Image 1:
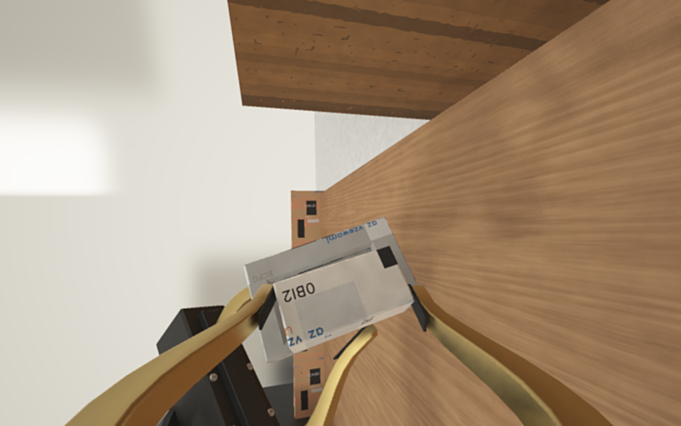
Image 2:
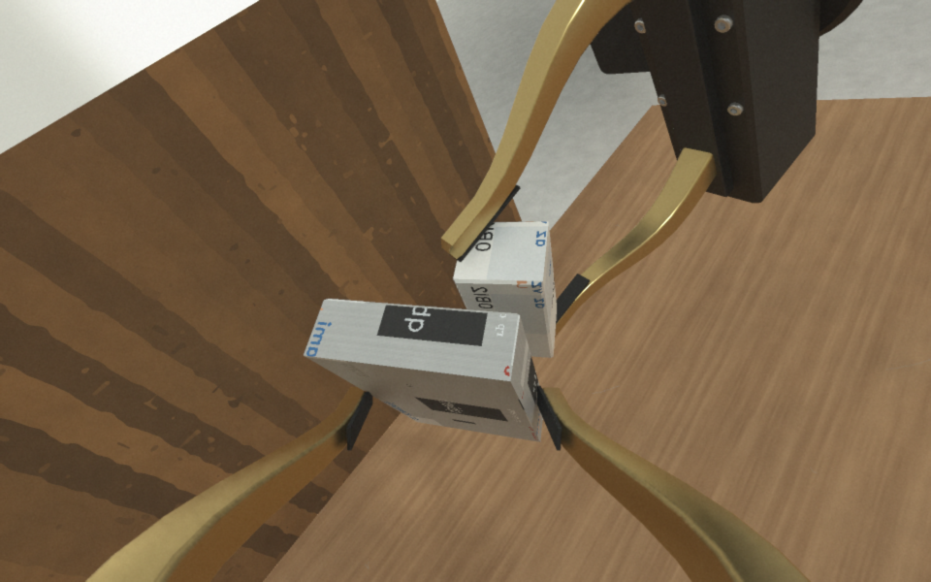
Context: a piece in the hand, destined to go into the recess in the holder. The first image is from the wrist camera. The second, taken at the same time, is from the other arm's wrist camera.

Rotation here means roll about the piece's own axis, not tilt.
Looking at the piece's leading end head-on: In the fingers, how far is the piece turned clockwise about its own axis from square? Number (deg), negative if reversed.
21
